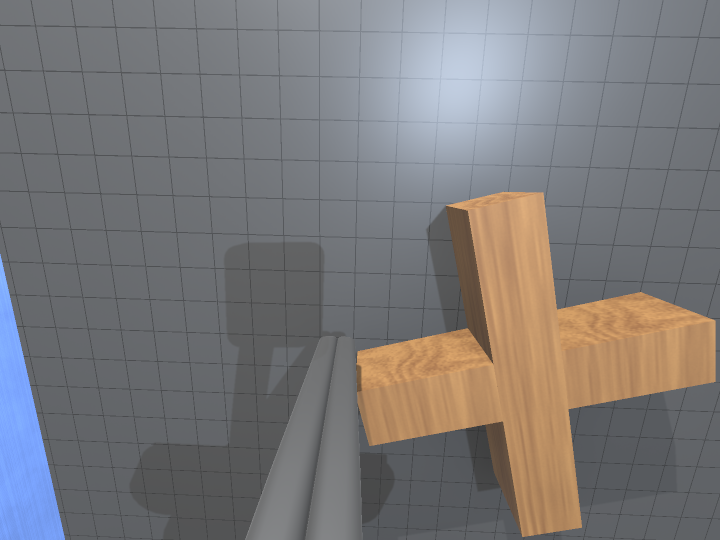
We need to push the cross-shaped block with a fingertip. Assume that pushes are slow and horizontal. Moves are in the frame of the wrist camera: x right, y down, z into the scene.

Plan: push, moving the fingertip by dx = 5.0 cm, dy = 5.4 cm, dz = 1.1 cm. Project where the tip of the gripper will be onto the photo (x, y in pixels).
[455, 461]

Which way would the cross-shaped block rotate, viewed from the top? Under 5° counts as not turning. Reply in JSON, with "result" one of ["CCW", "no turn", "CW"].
{"result": "CCW"}
